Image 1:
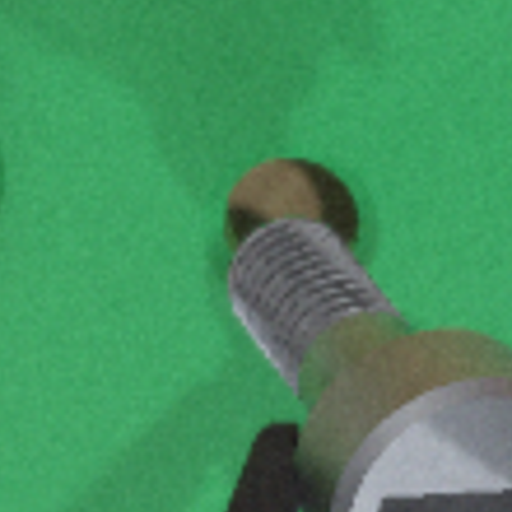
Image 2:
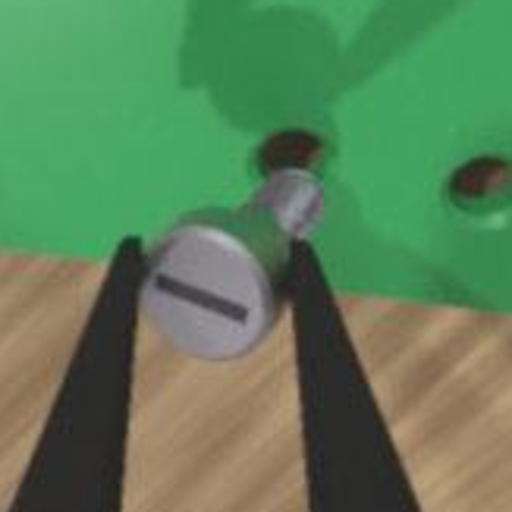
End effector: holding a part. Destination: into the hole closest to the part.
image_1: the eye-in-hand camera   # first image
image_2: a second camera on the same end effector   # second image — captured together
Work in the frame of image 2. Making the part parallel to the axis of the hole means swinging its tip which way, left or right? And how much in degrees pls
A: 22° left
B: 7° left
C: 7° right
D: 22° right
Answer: A

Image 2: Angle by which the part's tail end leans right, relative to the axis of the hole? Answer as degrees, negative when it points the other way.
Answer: -22

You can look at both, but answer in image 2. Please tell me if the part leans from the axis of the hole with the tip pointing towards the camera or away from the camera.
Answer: Away

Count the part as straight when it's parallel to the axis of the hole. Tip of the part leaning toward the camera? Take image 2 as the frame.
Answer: No
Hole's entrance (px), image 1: (290, 229)
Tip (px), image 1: (284, 271)
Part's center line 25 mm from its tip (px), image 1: (444, 480)
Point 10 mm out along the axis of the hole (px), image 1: (282, 278)
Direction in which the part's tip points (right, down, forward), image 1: [-0.38, -0.53, 0.76]
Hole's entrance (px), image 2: (293, 167)
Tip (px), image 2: (296, 199)
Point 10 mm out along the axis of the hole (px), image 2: (296, 215)
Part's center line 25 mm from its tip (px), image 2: (211, 287)
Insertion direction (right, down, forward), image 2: [0.02, -0.62, 0.78]
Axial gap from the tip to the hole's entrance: 7.4 mm
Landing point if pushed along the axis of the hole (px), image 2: (293, 164)
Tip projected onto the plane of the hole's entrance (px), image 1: (289, 235)

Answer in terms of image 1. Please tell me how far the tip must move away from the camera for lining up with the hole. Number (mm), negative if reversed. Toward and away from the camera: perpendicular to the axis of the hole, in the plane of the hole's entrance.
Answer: -0.4
